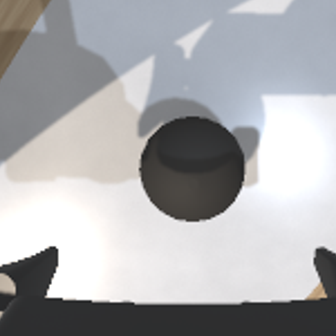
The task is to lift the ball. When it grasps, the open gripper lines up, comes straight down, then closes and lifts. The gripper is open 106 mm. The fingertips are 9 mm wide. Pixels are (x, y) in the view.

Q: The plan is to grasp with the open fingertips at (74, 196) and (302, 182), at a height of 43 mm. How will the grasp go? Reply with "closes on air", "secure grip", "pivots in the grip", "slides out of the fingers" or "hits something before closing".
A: slides out of the fingers
